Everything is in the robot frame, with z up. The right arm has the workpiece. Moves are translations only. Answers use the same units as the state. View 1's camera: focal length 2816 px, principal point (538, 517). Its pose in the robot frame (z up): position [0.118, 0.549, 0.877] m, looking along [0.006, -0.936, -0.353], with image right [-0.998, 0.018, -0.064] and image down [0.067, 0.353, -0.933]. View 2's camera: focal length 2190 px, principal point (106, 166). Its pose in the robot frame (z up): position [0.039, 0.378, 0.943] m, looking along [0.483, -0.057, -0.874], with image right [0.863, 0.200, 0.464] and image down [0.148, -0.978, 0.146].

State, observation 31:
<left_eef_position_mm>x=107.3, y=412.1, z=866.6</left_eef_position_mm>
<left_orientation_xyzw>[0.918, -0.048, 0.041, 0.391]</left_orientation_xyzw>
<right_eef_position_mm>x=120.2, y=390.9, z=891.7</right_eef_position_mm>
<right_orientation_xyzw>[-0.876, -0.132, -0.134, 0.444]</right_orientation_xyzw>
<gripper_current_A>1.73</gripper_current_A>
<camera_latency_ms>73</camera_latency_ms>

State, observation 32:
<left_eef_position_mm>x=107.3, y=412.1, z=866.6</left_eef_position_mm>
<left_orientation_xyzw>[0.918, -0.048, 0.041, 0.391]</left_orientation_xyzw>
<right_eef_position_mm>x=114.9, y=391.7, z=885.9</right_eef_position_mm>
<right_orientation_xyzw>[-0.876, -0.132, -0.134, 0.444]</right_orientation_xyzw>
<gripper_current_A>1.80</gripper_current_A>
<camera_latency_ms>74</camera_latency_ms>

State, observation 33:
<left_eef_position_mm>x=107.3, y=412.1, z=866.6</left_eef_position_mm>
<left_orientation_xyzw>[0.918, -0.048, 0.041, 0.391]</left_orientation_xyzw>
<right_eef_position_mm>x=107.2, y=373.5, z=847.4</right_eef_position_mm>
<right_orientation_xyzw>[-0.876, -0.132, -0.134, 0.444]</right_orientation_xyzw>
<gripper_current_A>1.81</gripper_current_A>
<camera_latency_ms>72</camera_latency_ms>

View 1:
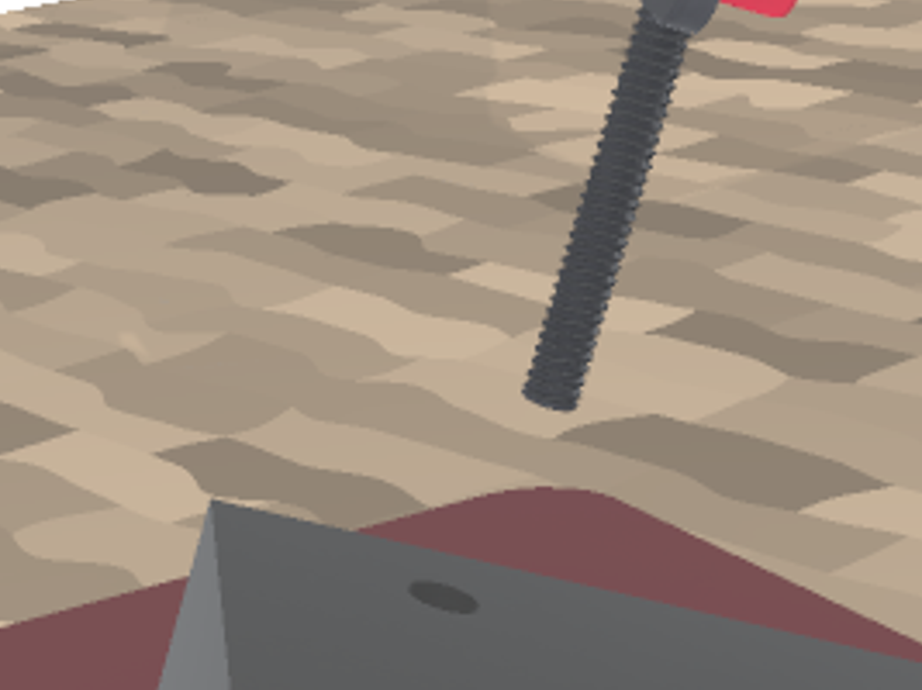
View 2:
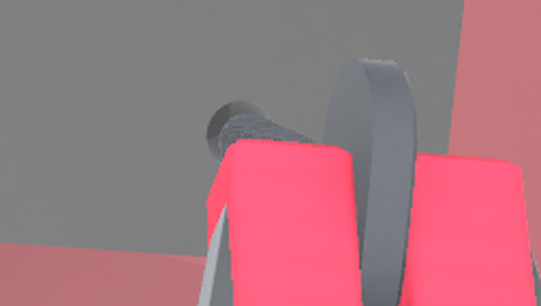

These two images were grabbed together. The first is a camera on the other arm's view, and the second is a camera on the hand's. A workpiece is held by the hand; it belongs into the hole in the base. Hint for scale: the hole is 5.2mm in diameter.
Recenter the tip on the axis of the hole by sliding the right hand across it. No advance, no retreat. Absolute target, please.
x=109.8, y=372.7, z=848.3

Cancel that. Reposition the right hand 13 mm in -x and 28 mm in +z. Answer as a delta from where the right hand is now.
x=-13.0, y=0.0, z=28.0
